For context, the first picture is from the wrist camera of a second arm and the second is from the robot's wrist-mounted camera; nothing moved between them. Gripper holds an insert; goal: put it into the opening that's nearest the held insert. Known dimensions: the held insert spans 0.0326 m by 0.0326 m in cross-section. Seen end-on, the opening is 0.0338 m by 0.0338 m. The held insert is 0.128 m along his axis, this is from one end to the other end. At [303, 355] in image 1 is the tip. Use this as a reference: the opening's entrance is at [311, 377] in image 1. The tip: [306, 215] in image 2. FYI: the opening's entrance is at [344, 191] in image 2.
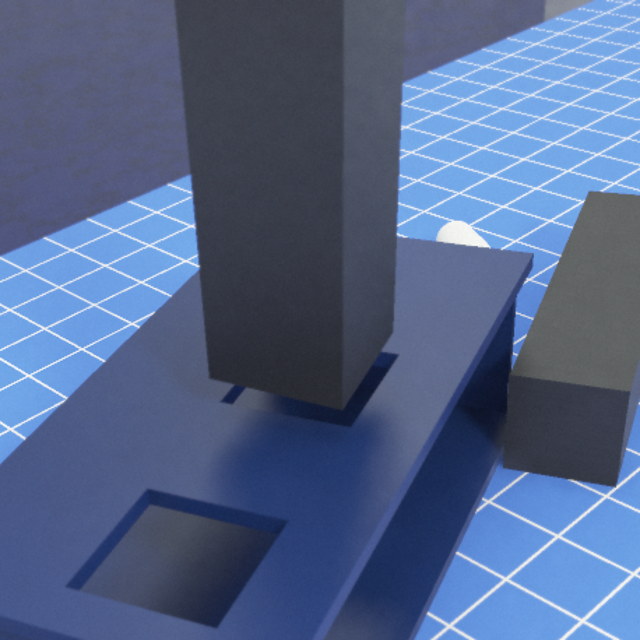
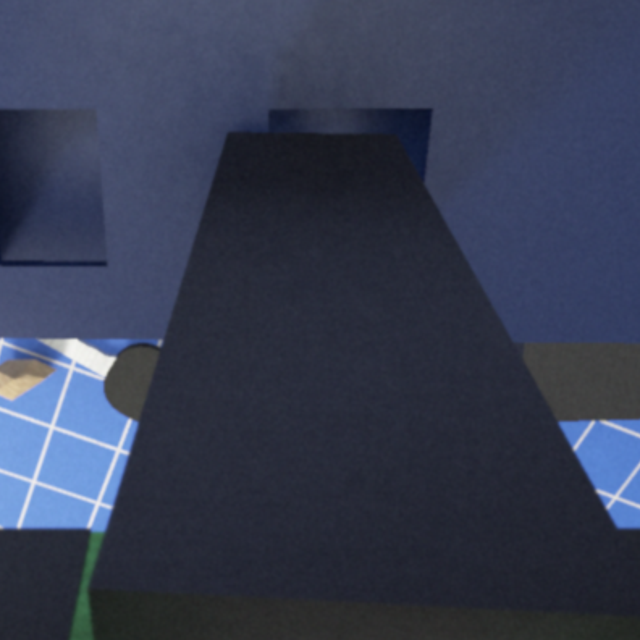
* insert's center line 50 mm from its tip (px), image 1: [298, 150]
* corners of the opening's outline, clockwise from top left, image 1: [276, 334], [399, 354], [351, 427], [219, 402]
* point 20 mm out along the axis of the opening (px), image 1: [307, 305]
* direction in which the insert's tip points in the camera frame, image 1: [0.05, 0.74, 0.67]
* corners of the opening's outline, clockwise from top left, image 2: [268, 108], [433, 108], [414, 267], [264, 267]
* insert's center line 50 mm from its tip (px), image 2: [313, 313]
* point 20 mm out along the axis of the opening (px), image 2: [356, 214]
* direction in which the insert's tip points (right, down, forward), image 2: [0.08, -0.51, 0.85]
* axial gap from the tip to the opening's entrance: 12.0 mm
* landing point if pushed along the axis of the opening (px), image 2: [302, 202]
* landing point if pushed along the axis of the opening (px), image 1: [305, 398]

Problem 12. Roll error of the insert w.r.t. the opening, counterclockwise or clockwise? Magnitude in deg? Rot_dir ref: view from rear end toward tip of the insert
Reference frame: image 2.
0°

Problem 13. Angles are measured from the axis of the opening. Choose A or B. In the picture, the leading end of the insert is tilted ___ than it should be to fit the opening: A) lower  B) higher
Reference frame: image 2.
B

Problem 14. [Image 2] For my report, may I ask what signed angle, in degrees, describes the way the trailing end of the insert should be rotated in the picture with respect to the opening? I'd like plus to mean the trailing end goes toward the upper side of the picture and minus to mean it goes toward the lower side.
+3°

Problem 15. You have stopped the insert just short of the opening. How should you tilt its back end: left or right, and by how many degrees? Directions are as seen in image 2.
Right, 3°
